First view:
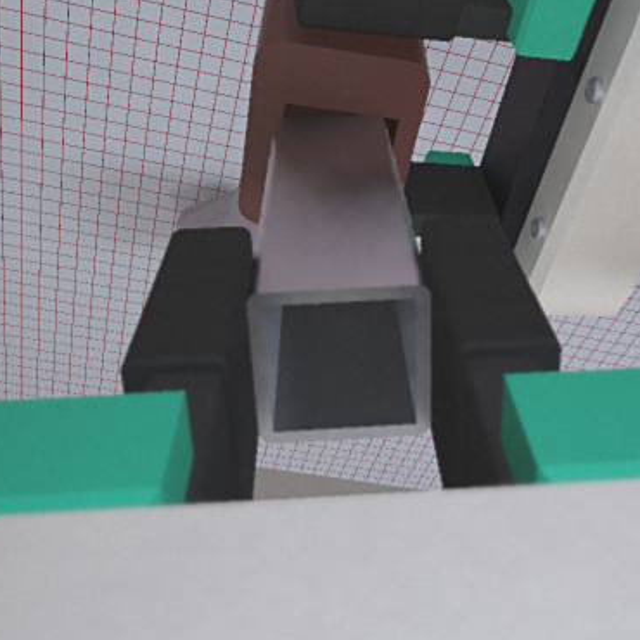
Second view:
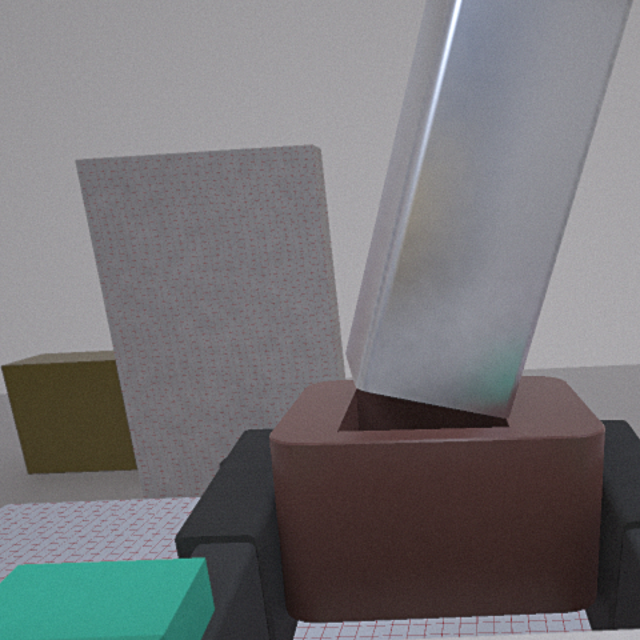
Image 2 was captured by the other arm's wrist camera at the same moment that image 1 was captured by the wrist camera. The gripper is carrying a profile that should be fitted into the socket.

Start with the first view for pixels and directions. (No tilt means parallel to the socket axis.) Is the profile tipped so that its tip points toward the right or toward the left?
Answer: Its tip points toward the left.

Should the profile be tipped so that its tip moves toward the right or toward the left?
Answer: Its tip should move toward the right.

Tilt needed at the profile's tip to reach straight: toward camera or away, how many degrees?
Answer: Toward, 16°

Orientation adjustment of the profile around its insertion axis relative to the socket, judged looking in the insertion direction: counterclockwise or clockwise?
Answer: clockwise

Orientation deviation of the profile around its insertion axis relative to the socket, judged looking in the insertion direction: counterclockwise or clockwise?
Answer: counterclockwise
